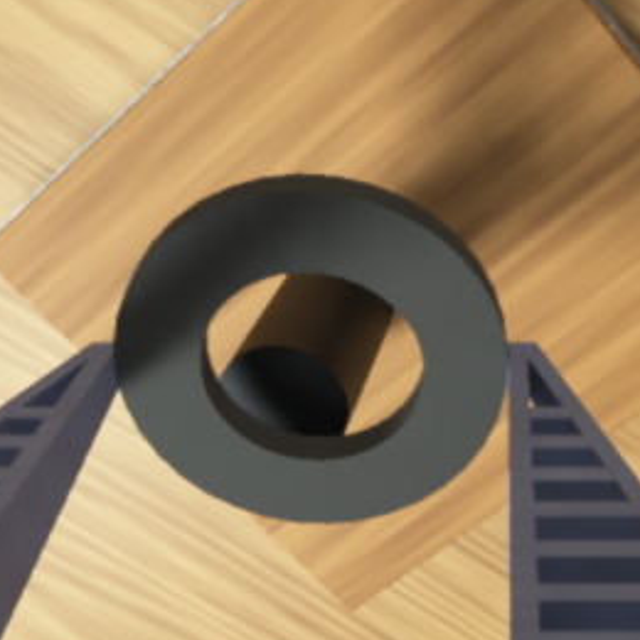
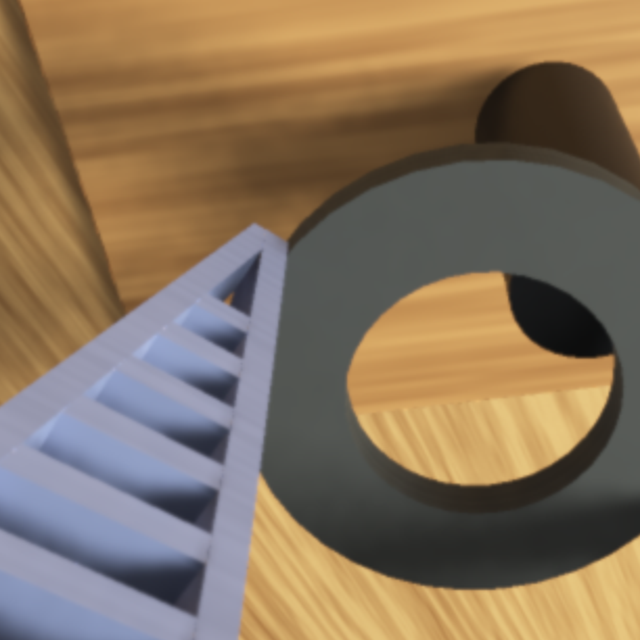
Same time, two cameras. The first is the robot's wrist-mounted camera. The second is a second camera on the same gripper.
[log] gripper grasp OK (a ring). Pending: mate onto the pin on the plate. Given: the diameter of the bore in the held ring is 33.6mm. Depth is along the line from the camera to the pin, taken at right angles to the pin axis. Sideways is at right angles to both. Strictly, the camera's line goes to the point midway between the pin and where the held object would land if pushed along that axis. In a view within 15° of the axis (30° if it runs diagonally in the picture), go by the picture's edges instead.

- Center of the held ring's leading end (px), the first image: [316, 348]
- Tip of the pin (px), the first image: [281, 407]
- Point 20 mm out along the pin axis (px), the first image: [249, 466]
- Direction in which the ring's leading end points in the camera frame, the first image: [-0.03, -0.51, 0.86]
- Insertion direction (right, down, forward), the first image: [0.09, -0.41, 0.91]
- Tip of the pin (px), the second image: [597, 286]
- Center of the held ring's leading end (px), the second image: [479, 375]
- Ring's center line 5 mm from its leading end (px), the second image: [483, 394]
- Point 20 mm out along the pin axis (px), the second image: [629, 383]
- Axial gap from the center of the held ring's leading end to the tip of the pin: 8.1 mm
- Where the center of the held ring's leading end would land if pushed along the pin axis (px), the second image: [473, 337]
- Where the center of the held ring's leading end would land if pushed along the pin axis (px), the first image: [327, 327]
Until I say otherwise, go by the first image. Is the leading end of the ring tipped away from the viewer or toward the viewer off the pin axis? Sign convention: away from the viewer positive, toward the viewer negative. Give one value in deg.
-3
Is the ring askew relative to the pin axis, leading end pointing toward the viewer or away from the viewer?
Toward
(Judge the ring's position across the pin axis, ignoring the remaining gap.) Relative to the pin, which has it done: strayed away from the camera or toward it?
toward
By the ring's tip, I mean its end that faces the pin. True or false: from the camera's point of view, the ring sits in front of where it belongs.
True
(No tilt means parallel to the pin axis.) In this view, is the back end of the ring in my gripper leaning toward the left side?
No
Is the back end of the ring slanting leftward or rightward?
It slants rightward.
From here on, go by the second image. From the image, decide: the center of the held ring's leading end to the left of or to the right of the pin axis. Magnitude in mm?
17.0 mm left
